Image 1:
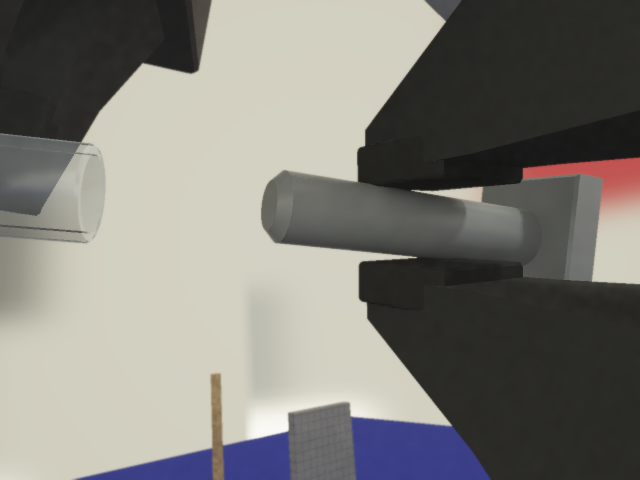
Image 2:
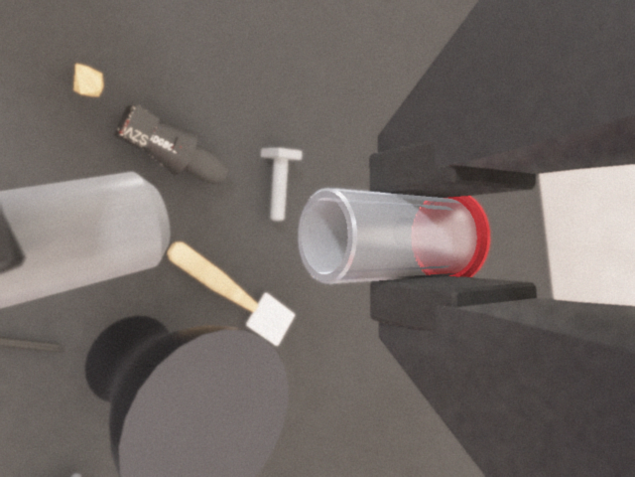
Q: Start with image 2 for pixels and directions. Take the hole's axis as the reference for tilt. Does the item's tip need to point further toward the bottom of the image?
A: Yes

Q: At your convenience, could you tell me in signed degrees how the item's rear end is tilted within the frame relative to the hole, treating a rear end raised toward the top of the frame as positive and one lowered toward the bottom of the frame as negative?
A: -13.5°

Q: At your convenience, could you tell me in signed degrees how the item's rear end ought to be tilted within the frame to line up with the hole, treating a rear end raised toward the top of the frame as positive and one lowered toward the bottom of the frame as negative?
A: +13.5°

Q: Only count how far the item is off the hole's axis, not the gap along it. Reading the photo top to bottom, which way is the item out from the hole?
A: Toward the top

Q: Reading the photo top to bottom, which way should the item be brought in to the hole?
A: Toward the bottom
